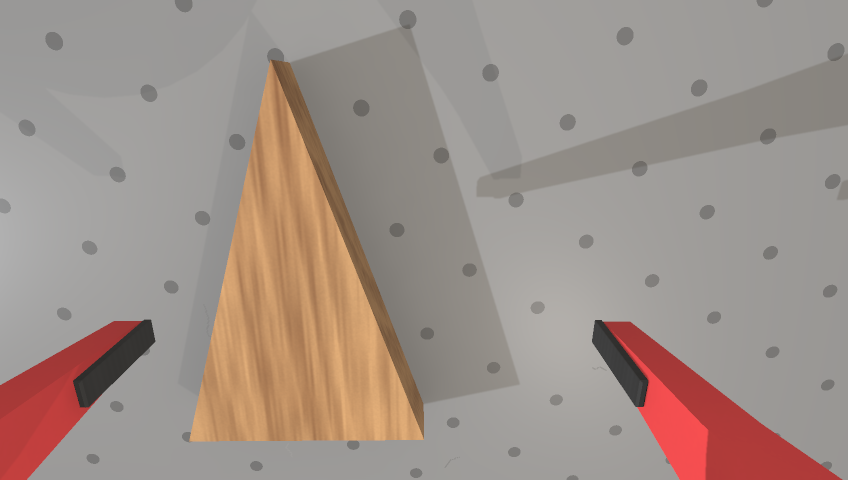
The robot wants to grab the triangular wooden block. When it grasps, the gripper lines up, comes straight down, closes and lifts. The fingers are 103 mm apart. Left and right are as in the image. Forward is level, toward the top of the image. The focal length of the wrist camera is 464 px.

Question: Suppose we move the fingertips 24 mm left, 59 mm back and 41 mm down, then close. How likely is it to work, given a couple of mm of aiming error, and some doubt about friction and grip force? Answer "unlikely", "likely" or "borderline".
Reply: borderline
